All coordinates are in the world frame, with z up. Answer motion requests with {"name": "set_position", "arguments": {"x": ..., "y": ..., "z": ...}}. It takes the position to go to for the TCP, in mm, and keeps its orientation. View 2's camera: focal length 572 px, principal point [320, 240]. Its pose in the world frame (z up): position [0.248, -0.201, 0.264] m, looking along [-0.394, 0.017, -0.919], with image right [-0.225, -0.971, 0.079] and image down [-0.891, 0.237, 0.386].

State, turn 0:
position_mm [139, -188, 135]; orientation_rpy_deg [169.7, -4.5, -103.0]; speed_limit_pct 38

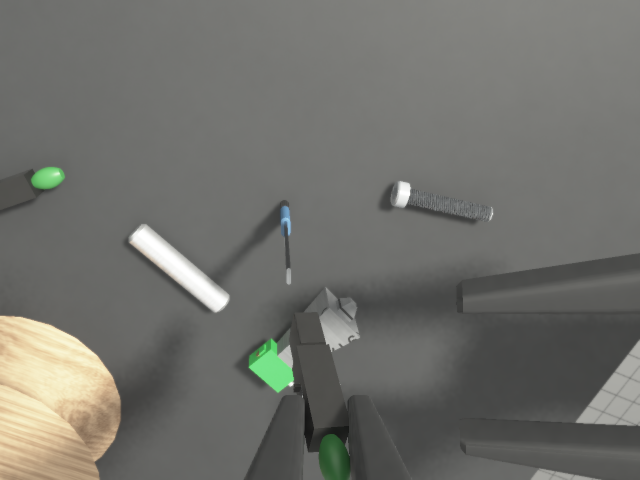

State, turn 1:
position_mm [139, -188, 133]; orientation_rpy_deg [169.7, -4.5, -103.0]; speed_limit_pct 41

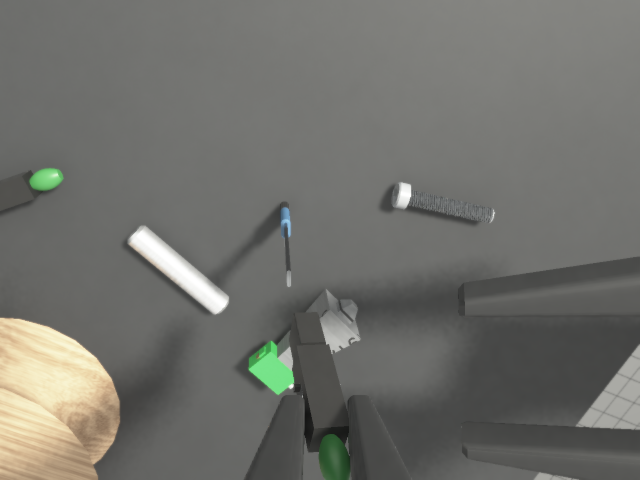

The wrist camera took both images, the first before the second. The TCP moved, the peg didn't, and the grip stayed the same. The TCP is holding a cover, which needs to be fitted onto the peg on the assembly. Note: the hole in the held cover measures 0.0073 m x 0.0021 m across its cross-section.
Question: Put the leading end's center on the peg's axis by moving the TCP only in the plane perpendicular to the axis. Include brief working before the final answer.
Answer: Now at [139, -188, 133]
Move by [5, 3, 0]
x: 139 + 5 = 144
y: -188 + 3 = -185
z: 133 + 0 = 133
Answer: {"name": "set_position", "arguments": {"x": 144, "y": -185, "z": 133}}

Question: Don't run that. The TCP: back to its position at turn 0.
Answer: {"name": "set_position", "arguments": {"x": 139, "y": -188, "z": 135}}

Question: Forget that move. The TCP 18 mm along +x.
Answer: {"name": "set_position", "arguments": {"x": 157, "y": -188, "z": 133}}
